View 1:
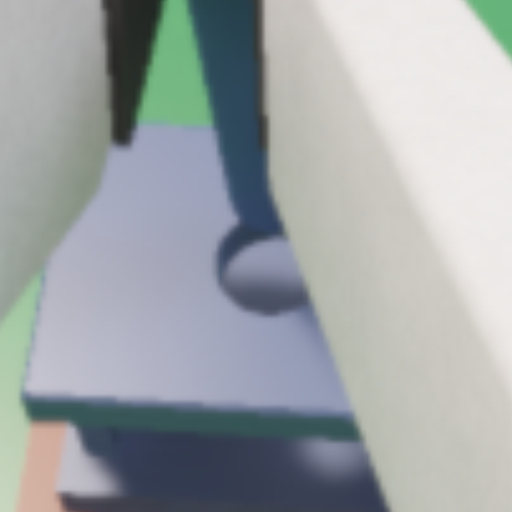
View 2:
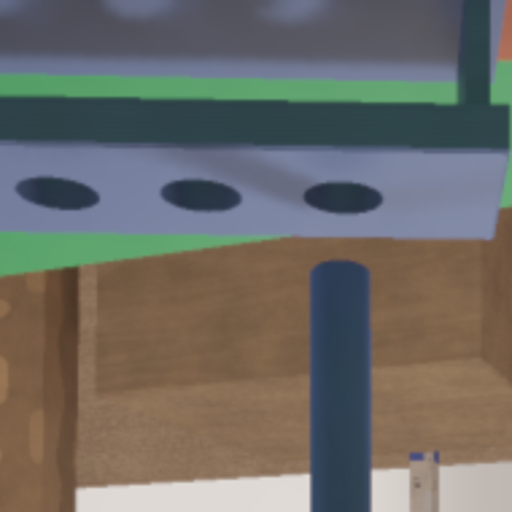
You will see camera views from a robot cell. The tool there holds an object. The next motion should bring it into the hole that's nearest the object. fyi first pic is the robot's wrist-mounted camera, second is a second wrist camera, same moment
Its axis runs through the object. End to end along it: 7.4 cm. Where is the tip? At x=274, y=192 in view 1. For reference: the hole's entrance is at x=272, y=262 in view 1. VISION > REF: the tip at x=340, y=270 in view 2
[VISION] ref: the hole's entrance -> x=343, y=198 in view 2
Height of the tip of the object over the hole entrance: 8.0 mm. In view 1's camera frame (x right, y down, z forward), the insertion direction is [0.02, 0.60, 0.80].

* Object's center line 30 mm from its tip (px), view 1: x=242, y=8
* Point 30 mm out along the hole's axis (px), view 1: x=246, y=78
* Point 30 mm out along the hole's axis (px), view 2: x=342, y=445
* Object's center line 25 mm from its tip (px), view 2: x=340, y=472
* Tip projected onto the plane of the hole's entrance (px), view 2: x=340, y=206
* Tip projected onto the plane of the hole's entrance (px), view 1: x=280, y=237
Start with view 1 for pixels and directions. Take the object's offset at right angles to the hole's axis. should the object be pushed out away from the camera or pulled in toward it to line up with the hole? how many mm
pulled in toward the camera, 2.2 mm
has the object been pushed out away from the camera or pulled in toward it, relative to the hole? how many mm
pushed out away from the camera, 2.2 mm
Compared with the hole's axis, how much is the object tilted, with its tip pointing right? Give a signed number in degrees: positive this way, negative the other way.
1
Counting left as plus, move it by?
0.9 mm
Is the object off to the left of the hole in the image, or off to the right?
It's off to the right.
